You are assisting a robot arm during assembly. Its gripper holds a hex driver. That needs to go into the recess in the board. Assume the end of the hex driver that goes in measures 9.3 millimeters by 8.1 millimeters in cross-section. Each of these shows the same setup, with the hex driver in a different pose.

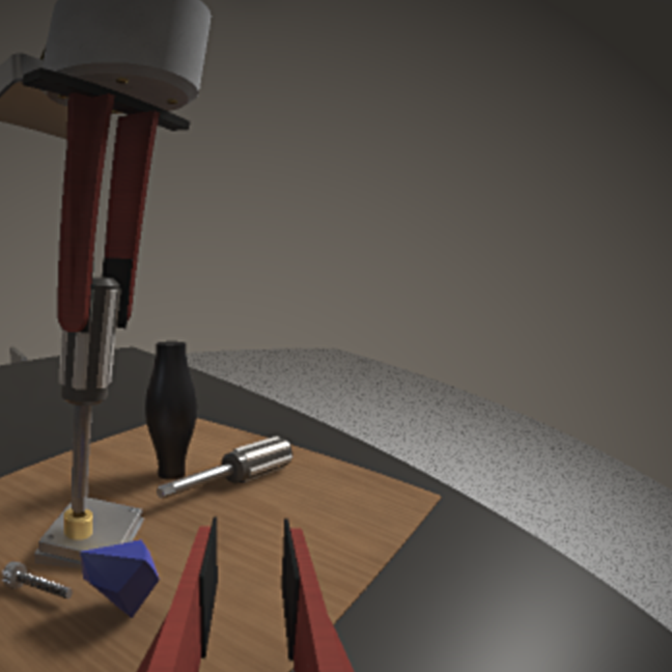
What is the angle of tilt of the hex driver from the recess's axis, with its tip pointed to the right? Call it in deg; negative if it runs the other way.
0
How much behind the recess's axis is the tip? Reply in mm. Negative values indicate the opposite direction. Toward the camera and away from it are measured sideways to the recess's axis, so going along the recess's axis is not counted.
0.2
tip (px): (78,509)
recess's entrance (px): (78,514)
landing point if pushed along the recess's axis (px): (78,514)

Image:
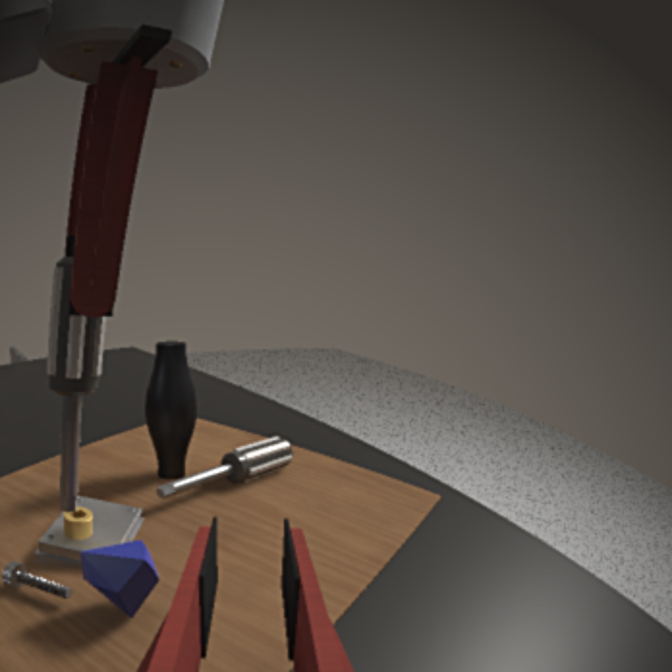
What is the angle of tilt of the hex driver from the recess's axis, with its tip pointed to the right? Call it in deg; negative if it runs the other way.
0
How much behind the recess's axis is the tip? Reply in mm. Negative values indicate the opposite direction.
-16.9
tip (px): (68,509)
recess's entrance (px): (78,514)
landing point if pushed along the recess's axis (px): (68,529)

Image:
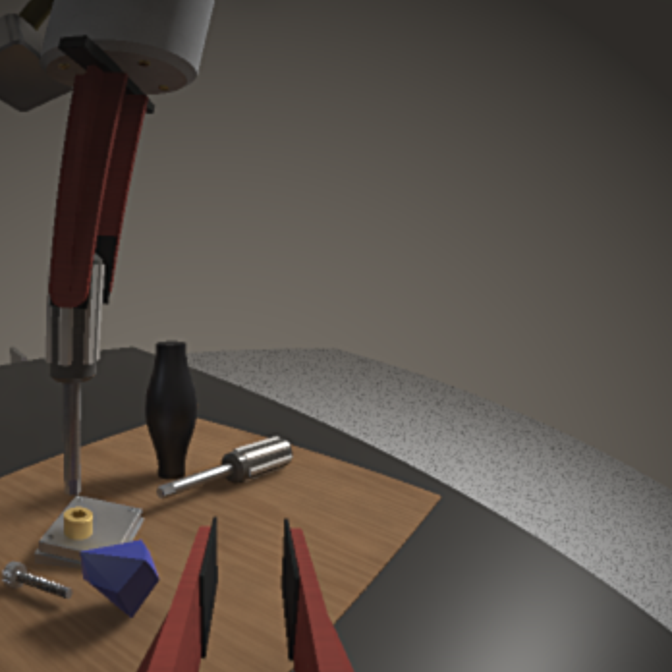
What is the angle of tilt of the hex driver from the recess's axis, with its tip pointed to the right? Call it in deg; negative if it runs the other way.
3
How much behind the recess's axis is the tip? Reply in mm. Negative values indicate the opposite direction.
-0.9
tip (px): (72,492)
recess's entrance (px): (78,514)
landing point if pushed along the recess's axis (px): (72,514)

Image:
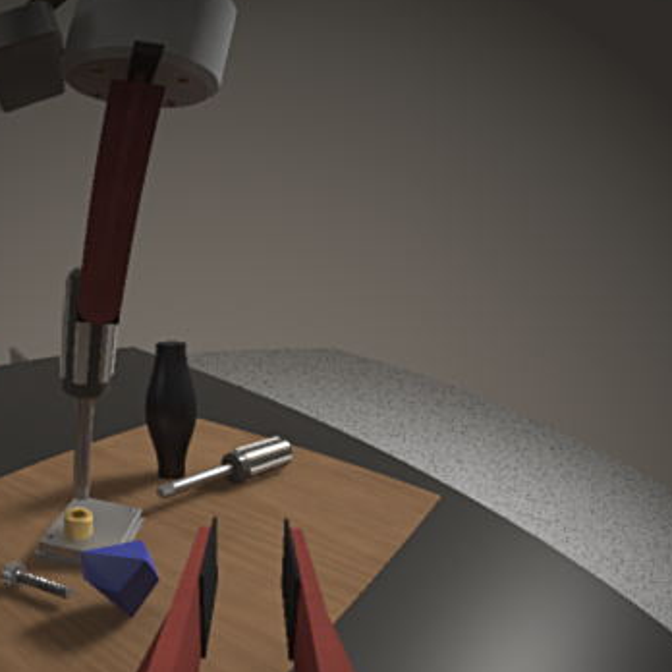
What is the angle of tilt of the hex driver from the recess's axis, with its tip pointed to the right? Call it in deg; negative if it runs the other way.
0
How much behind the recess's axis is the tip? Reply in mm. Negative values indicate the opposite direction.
4.2
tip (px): (81,496)
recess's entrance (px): (78,514)
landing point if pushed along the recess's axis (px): (80,510)

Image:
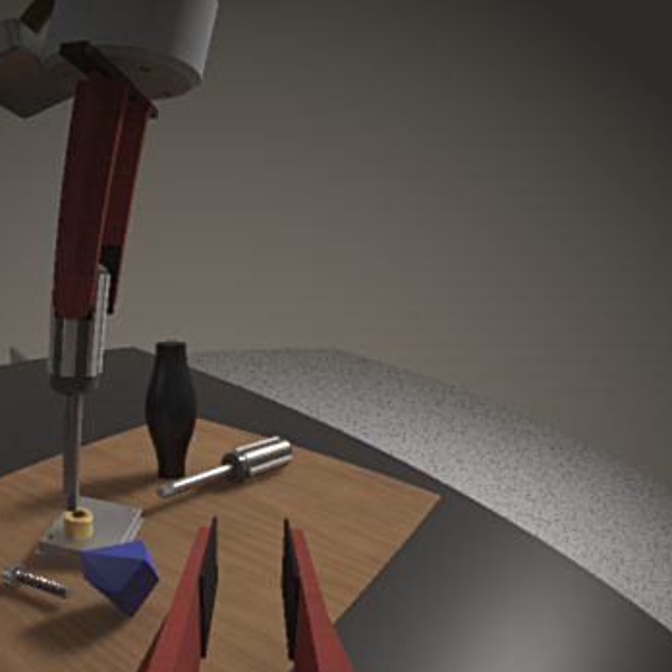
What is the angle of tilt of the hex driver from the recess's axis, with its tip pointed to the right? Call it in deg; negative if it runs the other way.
1
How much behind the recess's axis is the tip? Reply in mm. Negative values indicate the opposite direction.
-11.4
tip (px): (70,509)
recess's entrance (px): (78,514)
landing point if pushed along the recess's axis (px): (70,524)

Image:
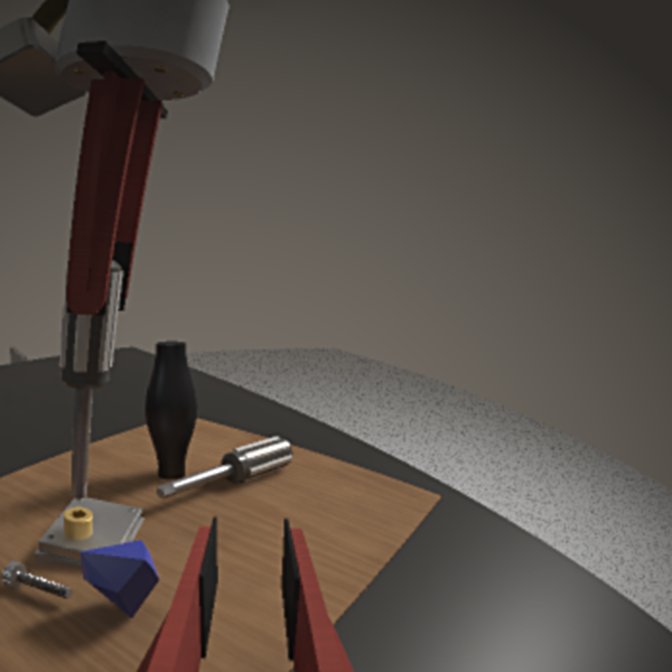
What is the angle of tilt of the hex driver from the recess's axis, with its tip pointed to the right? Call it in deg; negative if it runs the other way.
0
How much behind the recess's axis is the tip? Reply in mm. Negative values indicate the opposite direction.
0.0
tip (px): (78,496)
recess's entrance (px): (78,514)
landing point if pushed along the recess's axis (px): (78,514)

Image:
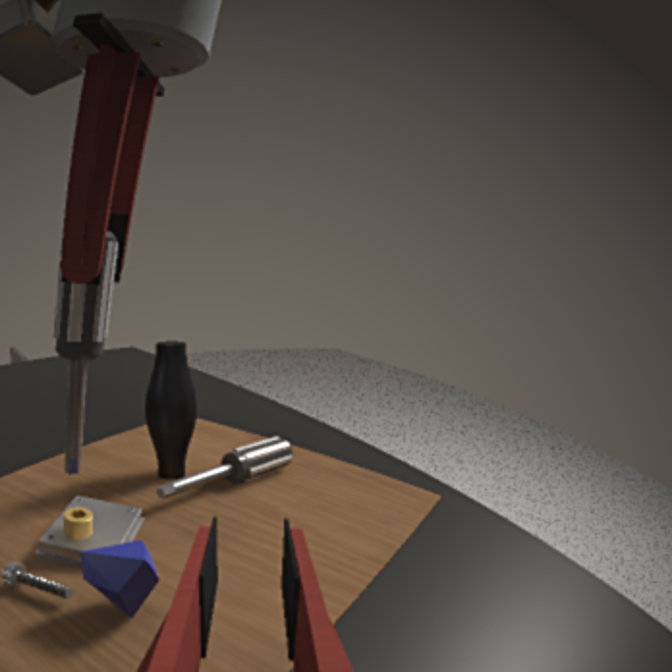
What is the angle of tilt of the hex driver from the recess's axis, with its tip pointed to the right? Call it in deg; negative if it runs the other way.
0
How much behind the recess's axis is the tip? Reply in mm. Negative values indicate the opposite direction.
1.6
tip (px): (72,472)
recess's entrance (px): (78,514)
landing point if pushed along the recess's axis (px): (71,512)
